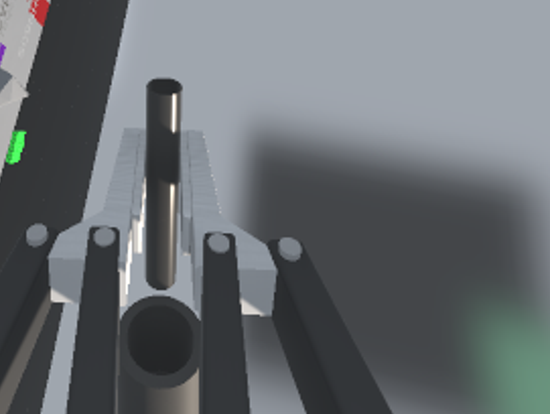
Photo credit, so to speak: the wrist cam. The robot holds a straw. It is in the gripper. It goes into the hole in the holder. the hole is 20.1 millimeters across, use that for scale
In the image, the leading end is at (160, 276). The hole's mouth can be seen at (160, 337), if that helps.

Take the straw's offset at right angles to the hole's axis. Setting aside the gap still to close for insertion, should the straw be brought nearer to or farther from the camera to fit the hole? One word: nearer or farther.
nearer

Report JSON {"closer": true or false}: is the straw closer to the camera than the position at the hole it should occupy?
{"closer": false}
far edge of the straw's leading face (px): (160, 262)
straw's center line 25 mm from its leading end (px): (161, 215)
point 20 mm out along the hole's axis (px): (161, 287)
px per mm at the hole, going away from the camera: 3.5
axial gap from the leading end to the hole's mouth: 5.0 mm
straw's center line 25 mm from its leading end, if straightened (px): (161, 215)
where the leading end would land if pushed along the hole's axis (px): (160, 287)
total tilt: 0 deg
